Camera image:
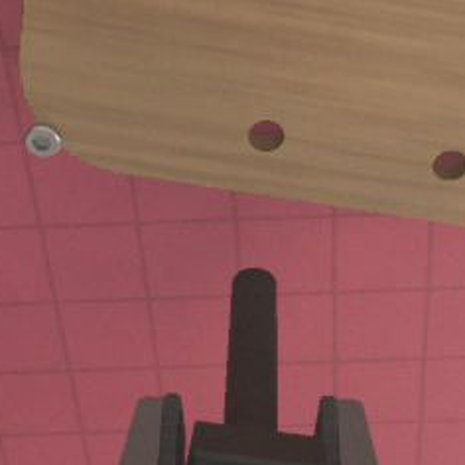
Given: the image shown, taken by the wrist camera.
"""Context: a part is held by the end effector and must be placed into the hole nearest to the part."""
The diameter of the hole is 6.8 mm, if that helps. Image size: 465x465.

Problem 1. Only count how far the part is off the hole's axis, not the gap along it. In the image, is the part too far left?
Yes
